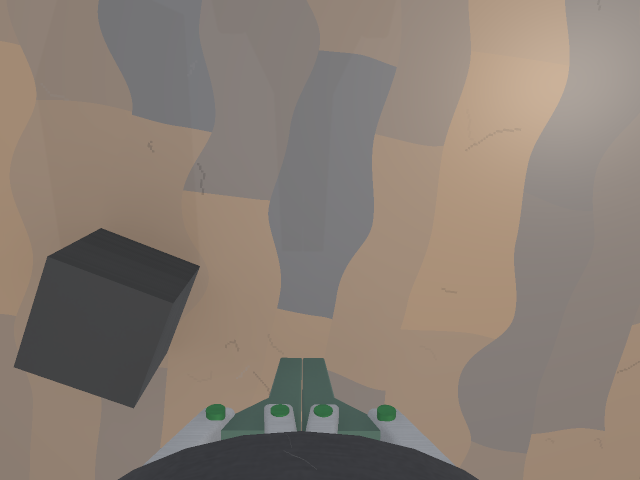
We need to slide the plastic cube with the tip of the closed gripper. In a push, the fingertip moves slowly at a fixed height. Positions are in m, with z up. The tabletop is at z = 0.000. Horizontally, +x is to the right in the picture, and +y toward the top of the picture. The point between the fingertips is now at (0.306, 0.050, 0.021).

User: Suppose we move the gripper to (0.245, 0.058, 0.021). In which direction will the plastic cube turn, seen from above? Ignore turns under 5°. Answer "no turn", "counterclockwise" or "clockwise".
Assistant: clockwise

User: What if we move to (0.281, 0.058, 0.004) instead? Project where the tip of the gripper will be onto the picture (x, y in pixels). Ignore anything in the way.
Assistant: (228, 339)
